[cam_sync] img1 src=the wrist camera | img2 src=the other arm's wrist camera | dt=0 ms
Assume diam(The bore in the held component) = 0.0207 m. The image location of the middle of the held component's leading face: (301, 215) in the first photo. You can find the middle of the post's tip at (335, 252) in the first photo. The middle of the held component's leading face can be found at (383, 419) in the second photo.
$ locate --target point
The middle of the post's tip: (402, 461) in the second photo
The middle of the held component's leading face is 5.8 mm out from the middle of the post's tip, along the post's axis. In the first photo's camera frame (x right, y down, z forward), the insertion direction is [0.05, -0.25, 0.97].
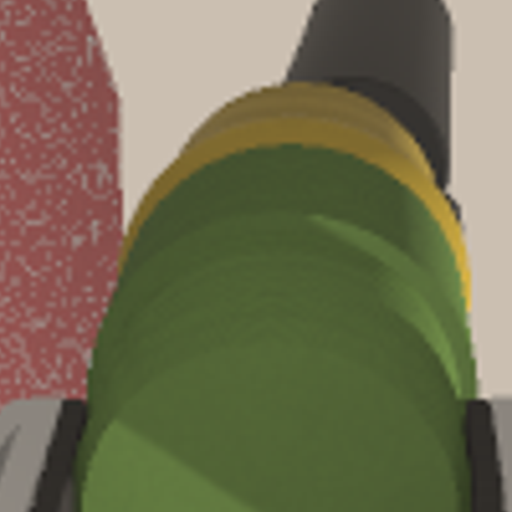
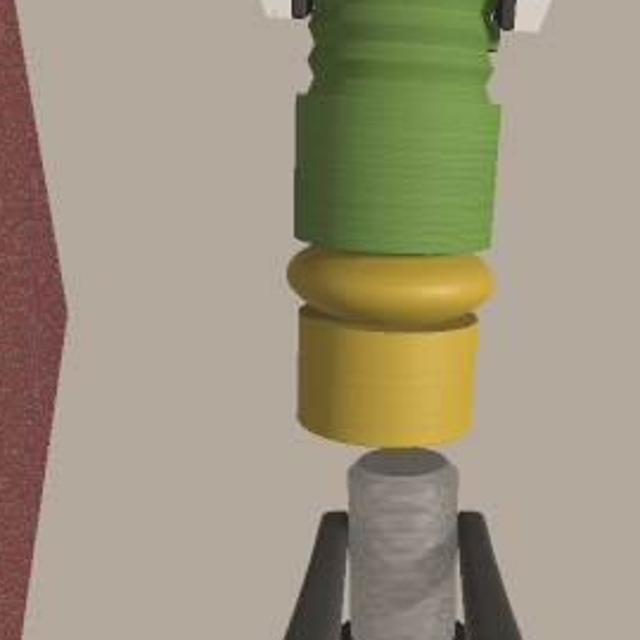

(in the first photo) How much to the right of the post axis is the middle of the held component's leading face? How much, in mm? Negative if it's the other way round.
-4.9
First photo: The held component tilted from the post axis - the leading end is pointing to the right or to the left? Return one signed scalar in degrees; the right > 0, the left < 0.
-3
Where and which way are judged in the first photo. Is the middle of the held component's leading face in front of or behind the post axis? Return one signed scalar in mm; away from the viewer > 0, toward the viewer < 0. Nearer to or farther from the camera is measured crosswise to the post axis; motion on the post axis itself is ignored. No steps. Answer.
-5.3
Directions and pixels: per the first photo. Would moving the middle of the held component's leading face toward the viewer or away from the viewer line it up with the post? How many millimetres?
Away, 5.3 mm
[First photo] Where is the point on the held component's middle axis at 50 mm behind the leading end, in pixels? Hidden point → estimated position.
(285, 373)
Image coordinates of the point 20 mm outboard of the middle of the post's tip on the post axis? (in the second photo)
(402, 352)
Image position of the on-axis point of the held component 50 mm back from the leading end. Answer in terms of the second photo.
(397, 138)
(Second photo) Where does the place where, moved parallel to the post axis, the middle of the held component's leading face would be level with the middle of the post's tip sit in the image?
(383, 449)
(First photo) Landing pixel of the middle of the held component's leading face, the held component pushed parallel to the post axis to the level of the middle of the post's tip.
(305, 201)
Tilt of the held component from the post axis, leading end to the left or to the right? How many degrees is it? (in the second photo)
Left, 3°
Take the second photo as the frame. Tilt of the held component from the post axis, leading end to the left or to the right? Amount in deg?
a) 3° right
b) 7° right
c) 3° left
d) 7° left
c
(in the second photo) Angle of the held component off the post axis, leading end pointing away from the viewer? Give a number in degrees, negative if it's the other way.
0
